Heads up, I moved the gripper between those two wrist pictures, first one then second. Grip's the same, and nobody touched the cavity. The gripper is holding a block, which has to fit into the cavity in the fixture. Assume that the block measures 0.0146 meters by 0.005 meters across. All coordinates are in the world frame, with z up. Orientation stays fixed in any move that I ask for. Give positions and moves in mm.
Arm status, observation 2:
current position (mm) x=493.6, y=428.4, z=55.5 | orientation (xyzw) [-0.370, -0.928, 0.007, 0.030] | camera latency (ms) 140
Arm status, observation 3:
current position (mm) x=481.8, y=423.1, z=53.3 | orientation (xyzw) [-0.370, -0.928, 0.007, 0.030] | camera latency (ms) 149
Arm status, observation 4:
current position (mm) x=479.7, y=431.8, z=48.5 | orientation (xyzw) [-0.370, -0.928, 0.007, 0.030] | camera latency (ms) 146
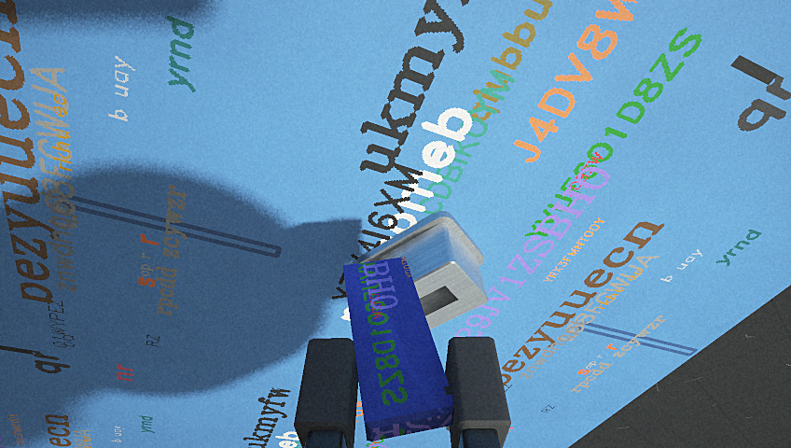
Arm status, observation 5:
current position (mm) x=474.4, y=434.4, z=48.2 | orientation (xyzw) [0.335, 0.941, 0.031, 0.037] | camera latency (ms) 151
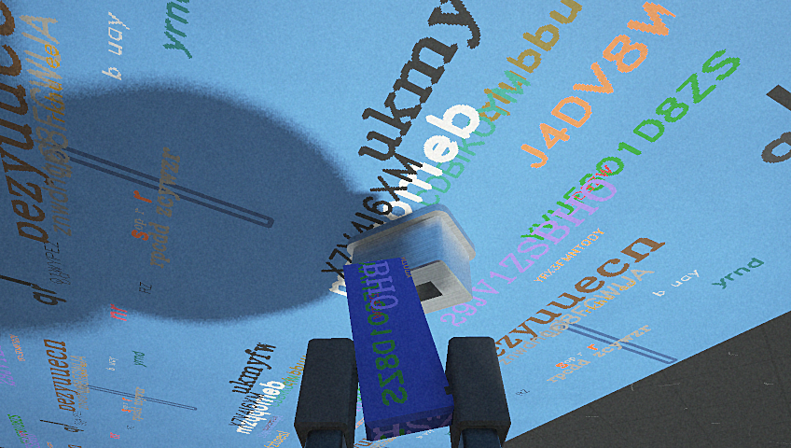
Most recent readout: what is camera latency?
151 ms
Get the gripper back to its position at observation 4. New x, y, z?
x=479.7, y=431.8, z=48.5
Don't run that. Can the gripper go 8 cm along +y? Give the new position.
x=474.4, y=514.4, z=48.2
